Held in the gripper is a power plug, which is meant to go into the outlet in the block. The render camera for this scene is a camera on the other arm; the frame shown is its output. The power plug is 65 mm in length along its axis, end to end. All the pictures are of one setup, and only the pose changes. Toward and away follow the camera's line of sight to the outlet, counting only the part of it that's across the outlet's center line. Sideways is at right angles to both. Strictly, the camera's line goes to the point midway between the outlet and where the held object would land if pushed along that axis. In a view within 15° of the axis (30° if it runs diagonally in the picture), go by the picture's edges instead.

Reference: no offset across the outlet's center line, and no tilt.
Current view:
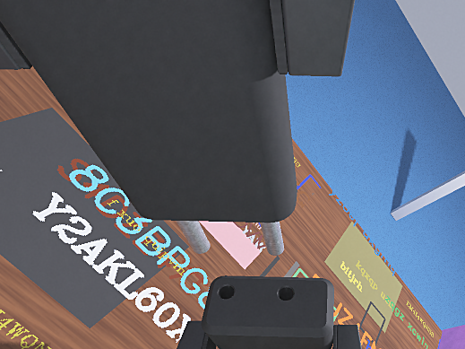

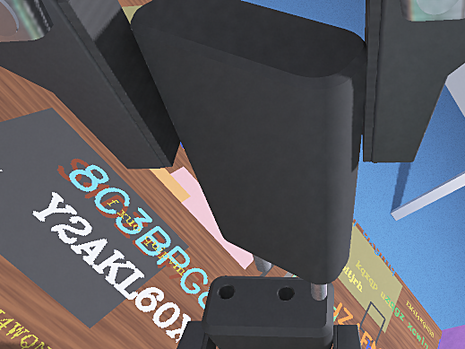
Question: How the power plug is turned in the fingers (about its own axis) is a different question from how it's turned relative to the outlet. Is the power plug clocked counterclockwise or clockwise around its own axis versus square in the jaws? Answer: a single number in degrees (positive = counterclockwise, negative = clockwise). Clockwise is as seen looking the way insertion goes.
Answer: -27

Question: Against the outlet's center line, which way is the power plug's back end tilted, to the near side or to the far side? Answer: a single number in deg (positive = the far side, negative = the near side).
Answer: 0

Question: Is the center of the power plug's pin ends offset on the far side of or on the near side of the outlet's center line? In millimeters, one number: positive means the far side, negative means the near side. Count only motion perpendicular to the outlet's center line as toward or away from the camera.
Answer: -5.0

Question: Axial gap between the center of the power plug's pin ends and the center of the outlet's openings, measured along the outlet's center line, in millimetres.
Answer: 10.2 mm

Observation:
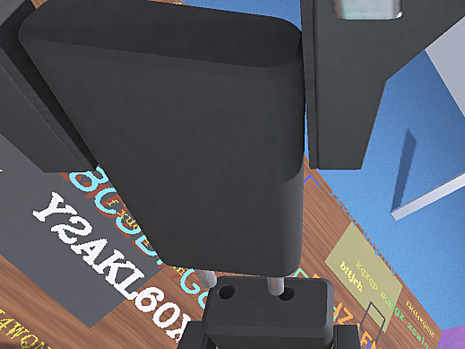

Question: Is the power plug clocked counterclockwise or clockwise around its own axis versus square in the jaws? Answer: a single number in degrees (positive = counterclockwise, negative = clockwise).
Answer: -6

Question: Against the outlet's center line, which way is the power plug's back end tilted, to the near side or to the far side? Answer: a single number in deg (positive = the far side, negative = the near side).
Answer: -2

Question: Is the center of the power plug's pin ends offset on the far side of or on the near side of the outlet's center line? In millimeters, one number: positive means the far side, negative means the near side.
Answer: -3.0

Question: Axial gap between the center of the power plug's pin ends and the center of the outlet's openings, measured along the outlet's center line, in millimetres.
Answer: 11.6 mm

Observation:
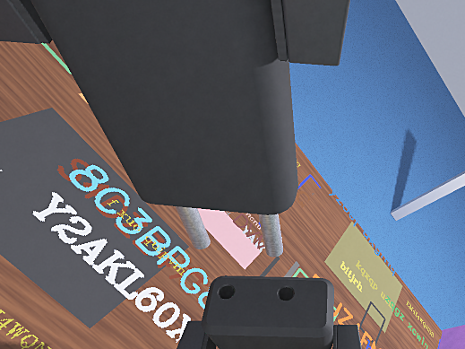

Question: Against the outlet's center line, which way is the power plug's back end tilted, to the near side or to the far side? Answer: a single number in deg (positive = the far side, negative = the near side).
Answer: 6

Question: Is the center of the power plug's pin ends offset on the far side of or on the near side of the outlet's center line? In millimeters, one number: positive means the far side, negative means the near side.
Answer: -0.2

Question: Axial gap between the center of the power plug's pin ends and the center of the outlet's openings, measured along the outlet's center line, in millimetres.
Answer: 25.1 mm

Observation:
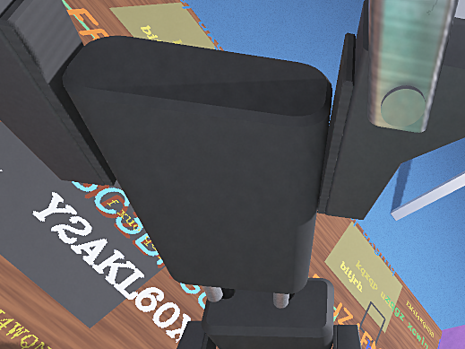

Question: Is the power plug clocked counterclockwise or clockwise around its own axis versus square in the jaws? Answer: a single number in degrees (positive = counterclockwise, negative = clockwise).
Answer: 0

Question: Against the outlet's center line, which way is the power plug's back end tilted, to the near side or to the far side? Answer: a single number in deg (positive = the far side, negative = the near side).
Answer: -3

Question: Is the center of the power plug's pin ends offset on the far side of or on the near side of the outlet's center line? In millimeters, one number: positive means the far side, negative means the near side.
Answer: -5.3

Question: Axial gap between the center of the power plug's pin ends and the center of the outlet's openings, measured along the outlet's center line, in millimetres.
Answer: 7.6 mm

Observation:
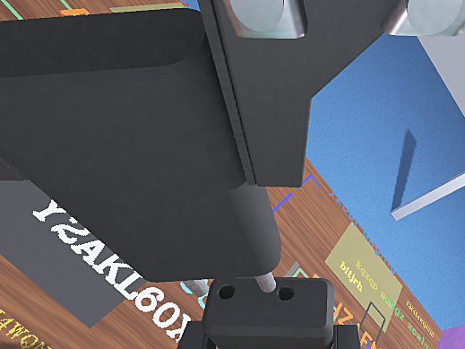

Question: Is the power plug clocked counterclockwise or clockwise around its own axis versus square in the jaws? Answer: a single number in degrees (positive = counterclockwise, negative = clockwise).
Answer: 4

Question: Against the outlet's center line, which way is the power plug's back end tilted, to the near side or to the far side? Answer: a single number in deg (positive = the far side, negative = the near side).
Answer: -1

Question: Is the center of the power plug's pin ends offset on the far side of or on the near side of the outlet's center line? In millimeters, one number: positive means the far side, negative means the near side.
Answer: -2.6

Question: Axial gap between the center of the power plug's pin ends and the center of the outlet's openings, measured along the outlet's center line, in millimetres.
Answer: 11.6 mm

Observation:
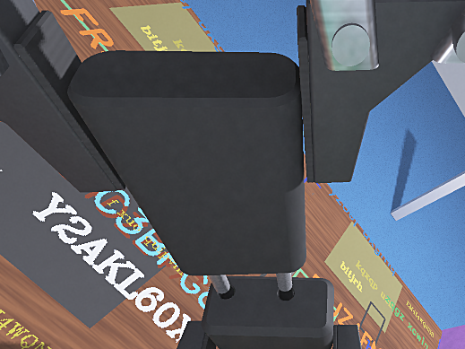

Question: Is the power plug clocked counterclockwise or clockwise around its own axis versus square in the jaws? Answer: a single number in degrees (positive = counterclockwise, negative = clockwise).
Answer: 0

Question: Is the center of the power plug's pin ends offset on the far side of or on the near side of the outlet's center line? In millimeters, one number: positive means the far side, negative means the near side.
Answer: -0.1

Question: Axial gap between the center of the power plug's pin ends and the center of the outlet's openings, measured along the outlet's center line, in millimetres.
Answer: 3.7 mm

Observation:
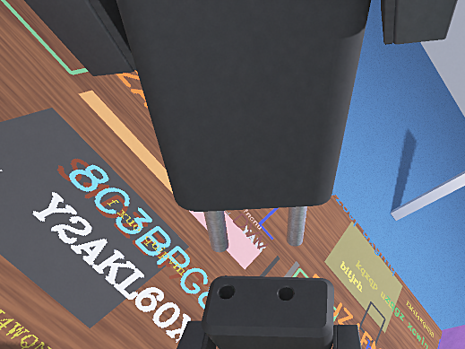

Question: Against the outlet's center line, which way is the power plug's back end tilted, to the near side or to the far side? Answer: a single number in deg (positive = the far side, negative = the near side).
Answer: 1

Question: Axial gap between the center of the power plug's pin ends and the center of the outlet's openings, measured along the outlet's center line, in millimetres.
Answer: 24.3 mm
